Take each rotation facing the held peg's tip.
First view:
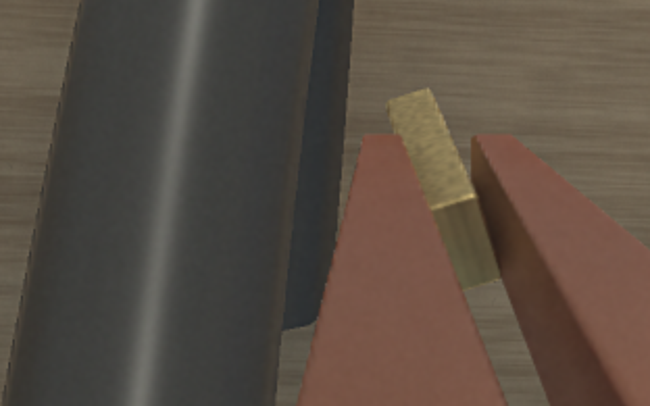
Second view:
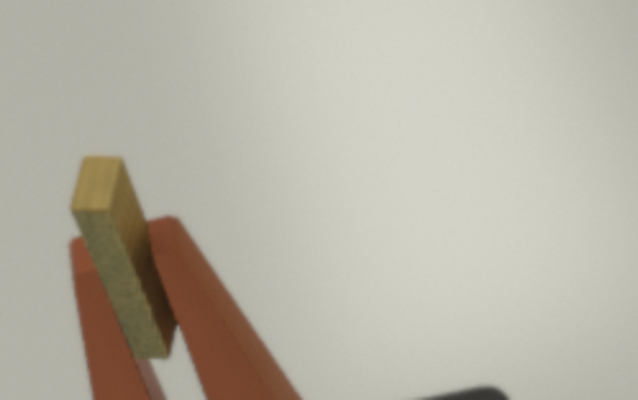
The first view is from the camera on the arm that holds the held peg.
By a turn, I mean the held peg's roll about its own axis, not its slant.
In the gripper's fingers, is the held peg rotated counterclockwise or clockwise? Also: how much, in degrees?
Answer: clockwise, 18°

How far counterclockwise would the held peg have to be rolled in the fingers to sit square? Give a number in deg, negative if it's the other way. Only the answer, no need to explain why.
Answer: +18
